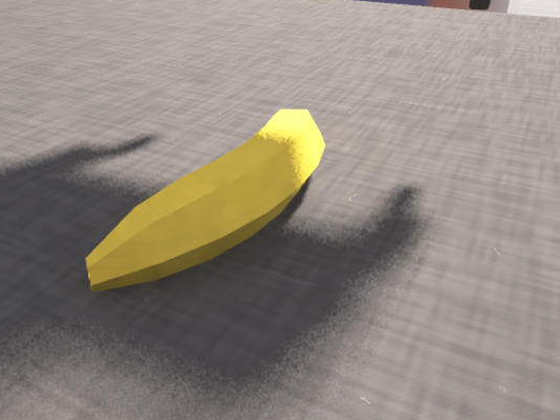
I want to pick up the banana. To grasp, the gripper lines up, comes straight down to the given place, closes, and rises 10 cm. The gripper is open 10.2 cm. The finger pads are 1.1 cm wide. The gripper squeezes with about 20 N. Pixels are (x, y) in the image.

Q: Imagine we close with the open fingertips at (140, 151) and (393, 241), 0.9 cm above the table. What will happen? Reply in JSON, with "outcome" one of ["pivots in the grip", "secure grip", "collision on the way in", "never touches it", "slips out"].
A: {"outcome": "secure grip"}
